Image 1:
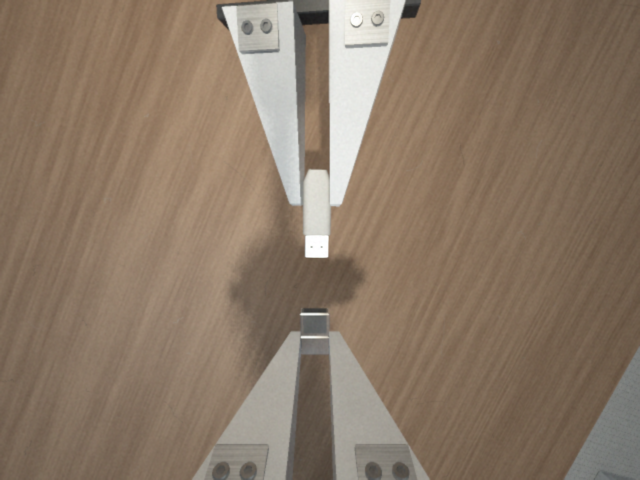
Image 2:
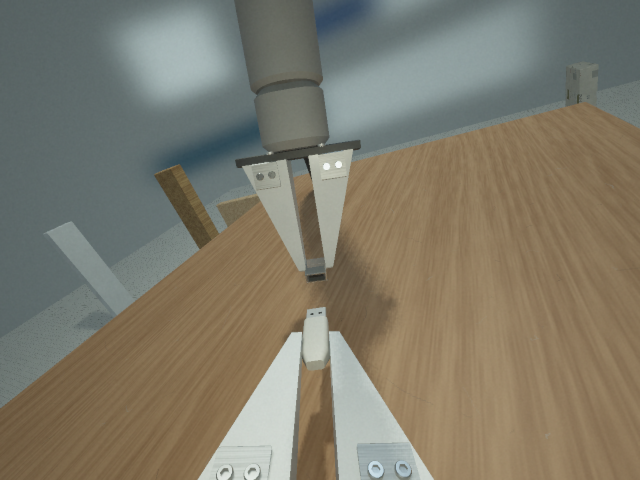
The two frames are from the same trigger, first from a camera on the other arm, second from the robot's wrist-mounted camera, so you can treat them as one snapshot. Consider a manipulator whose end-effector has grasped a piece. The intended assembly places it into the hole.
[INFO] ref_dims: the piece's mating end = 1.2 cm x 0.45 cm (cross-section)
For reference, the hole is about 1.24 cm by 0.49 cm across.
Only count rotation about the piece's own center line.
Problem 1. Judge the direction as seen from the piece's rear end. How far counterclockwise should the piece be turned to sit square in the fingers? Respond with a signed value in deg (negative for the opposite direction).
-9.3

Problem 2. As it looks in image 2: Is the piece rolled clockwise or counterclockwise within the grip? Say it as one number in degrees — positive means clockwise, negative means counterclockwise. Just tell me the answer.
-9.3
